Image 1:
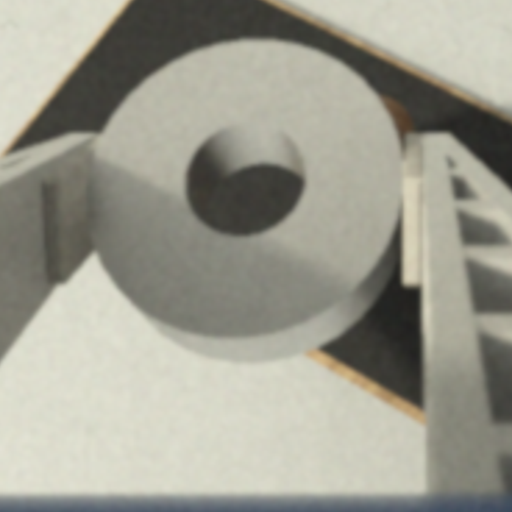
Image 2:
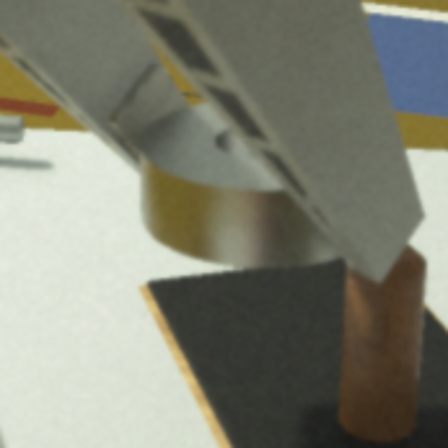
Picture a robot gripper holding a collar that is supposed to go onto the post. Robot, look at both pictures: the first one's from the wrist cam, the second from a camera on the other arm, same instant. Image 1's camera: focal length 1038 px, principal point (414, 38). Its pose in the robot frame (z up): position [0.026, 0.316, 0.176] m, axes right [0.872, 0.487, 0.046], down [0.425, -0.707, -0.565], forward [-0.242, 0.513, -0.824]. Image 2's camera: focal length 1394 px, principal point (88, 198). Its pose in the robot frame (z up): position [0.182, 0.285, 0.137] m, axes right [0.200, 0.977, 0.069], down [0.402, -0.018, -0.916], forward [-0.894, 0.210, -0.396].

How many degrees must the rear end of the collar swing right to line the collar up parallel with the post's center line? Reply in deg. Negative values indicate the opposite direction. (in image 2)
0
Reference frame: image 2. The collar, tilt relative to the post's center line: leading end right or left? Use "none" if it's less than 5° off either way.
none
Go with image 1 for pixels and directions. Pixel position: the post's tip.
(369, 128)
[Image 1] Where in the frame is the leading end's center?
(260, 214)
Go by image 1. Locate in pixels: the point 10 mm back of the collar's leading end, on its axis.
(249, 188)
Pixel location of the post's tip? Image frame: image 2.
(388, 250)
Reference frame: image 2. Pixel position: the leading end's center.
(260, 215)
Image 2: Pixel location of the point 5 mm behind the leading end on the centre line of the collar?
(260, 187)
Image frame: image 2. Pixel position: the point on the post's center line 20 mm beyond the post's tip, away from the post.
(395, 139)
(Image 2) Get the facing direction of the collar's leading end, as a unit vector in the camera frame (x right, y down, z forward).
[0.04, 0.91, 0.41]
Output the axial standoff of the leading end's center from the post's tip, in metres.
0.0070
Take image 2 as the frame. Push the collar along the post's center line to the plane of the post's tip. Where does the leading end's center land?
(259, 253)
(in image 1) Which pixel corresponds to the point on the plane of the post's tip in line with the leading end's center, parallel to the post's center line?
(267, 231)
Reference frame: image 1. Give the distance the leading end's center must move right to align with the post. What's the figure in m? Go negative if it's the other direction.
0.0177
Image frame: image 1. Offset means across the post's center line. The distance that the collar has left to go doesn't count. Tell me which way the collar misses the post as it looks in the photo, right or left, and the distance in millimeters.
Left, 17.7 millimeters
